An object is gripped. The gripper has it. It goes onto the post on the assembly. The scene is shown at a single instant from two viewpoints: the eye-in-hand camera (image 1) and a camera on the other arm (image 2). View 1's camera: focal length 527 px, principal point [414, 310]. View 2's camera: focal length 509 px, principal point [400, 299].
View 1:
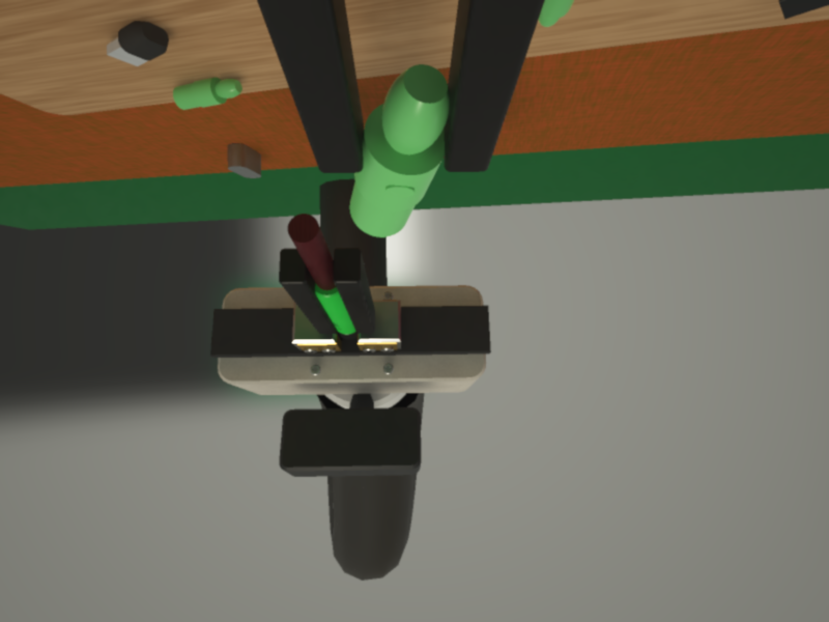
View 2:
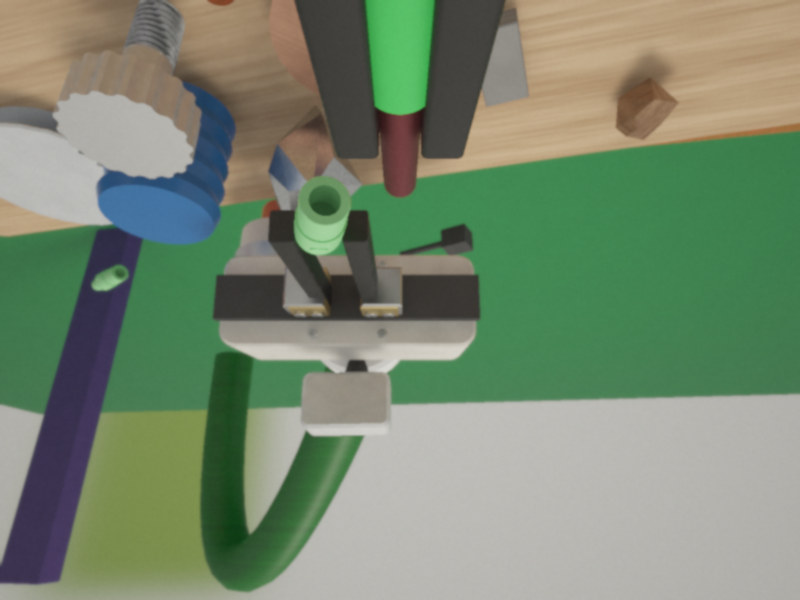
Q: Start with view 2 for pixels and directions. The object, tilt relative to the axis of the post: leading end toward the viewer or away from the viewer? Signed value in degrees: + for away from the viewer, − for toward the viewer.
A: -3
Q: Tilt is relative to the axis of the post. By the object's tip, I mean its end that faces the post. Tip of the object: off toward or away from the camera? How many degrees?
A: Toward, 3°
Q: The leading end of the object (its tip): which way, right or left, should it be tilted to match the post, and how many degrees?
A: Left, 12°
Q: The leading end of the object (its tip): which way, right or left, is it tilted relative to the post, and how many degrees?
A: Right, 12°
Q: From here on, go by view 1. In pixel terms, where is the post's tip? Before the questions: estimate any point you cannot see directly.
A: [303, 228]
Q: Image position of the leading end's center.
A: [379, 209]
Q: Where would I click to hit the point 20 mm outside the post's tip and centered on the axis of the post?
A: [285, 190]
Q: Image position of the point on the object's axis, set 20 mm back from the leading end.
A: [396, 165]
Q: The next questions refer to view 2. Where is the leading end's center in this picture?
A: [325, 200]
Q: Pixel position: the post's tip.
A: [400, 182]
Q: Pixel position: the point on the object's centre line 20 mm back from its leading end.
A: [320, 222]
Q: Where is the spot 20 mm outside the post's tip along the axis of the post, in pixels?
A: [400, 210]
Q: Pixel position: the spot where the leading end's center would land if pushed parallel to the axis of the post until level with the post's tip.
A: [318, 184]
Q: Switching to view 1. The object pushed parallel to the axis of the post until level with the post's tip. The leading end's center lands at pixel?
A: [381, 229]
